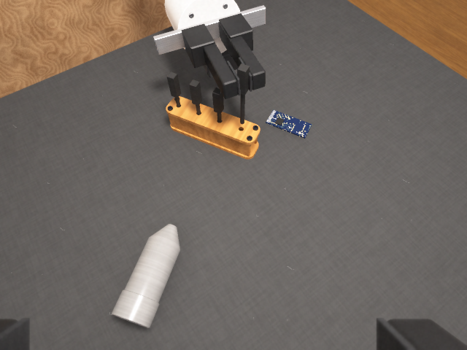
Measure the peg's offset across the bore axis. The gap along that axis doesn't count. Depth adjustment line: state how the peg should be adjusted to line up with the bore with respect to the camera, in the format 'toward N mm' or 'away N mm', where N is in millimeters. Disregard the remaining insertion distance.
away 2.4 mm
